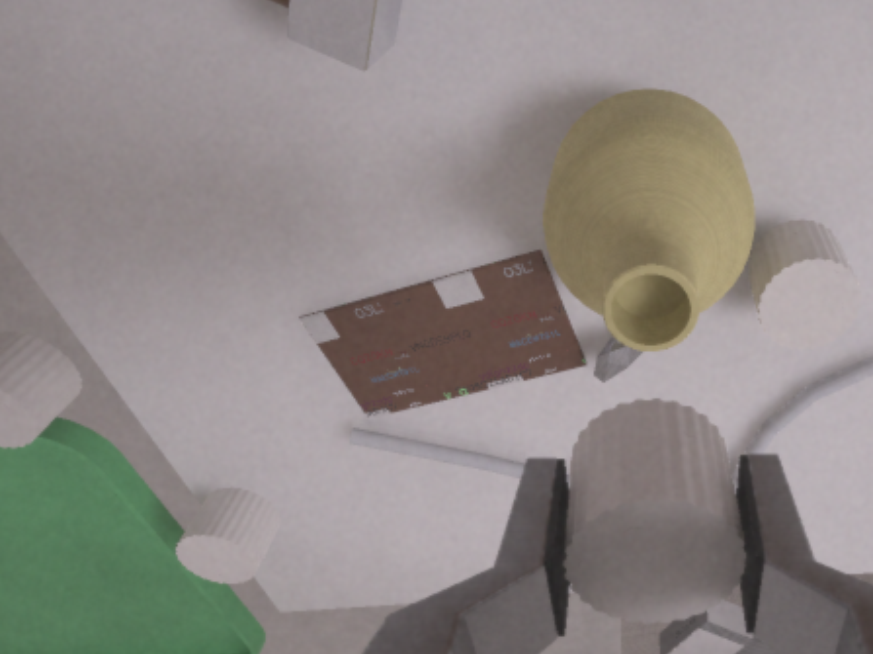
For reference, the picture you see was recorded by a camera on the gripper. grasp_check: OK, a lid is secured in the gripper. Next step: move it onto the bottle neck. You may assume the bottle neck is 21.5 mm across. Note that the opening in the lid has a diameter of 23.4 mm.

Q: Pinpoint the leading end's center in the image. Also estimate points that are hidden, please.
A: (649, 463)
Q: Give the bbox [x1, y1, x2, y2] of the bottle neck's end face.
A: [604, 267, 697, 351]
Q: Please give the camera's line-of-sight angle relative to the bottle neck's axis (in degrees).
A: 30 degrees
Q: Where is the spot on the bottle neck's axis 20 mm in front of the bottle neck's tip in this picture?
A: (652, 362)
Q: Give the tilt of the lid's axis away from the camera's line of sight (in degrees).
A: 40 degrees
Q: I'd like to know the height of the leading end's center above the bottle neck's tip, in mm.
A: 41.0 mm
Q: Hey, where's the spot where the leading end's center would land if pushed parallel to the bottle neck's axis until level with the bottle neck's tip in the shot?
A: (647, 343)
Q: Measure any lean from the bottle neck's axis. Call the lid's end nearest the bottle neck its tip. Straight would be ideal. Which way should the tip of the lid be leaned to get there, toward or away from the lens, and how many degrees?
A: Toward the lens, 2°
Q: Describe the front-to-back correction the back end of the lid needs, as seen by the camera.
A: Leaning away from the camera
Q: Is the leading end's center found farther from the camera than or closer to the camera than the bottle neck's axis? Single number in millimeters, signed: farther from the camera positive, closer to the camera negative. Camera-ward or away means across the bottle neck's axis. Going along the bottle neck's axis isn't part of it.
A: +8.2
